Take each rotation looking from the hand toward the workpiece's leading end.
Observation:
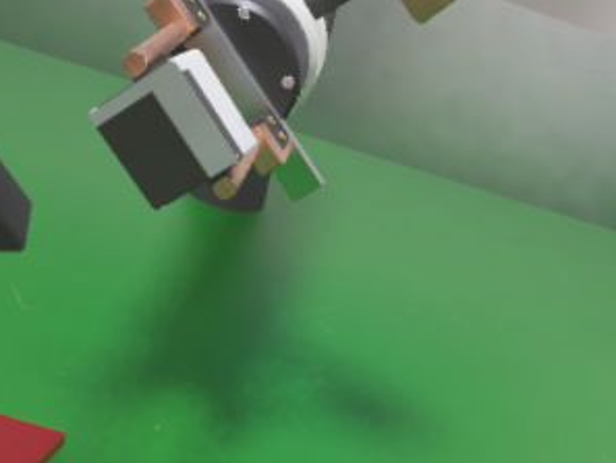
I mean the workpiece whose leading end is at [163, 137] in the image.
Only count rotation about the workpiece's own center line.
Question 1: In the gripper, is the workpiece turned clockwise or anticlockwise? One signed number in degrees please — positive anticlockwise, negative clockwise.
0
